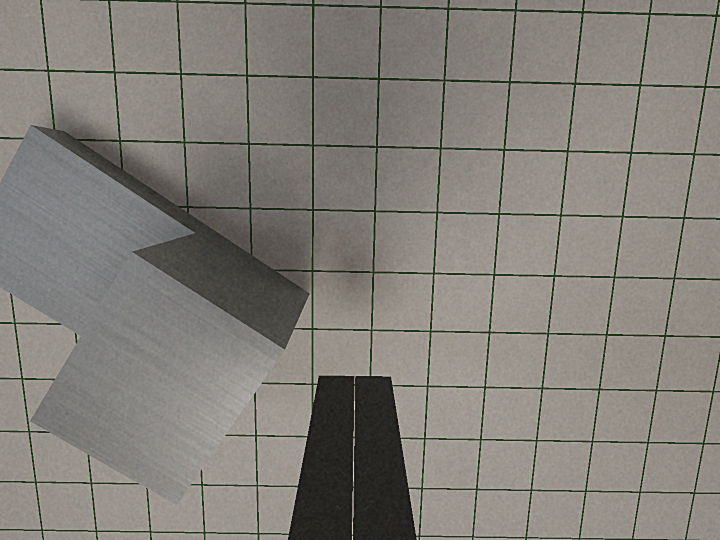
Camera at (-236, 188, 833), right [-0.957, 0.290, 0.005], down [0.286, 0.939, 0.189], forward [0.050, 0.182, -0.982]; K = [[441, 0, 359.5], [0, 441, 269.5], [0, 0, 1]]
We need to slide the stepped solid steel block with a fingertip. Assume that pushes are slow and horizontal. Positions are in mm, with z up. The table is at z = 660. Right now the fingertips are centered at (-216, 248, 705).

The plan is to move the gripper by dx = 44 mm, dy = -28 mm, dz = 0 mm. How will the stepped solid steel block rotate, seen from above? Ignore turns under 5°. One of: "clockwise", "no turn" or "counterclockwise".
no turn

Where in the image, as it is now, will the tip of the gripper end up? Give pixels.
(192, 349)

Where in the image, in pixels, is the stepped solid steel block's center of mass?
(164, 314)

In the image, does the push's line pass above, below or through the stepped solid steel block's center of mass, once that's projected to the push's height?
Through it
